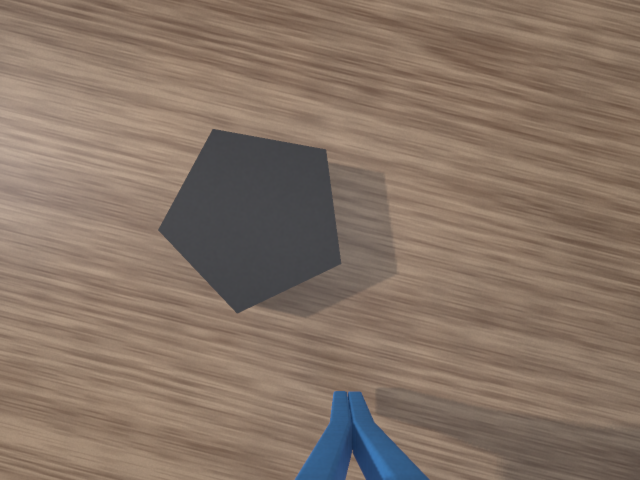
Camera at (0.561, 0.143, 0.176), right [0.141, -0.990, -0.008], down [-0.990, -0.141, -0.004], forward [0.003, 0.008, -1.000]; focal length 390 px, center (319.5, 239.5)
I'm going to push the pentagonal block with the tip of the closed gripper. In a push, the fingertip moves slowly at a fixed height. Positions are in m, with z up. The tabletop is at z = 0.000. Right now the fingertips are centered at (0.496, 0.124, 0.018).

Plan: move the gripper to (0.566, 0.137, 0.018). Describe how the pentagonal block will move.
It slides, and turns counterclockwise by about 25° (seen from above).
